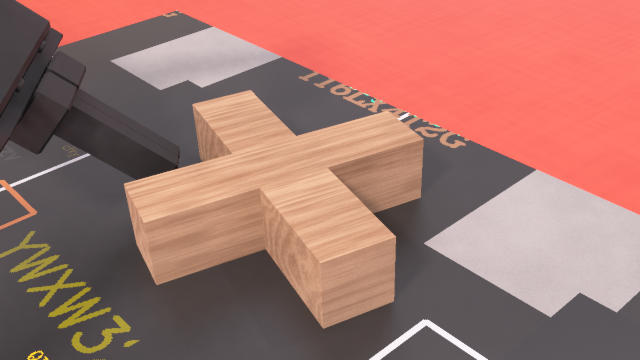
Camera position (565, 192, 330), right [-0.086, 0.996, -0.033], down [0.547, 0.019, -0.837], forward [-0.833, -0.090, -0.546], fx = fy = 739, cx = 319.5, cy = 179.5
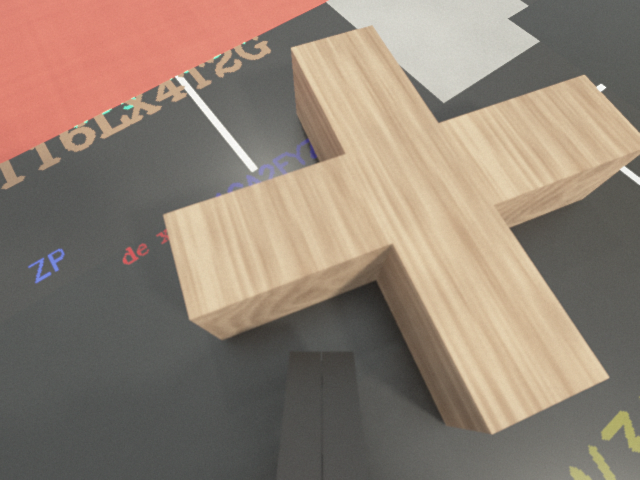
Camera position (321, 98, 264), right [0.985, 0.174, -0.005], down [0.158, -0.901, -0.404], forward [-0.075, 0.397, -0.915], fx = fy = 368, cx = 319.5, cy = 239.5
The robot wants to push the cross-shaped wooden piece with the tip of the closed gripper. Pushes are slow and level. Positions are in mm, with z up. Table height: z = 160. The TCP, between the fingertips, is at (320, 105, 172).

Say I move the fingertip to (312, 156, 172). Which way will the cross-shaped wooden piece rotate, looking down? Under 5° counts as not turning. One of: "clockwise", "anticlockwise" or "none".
clockwise
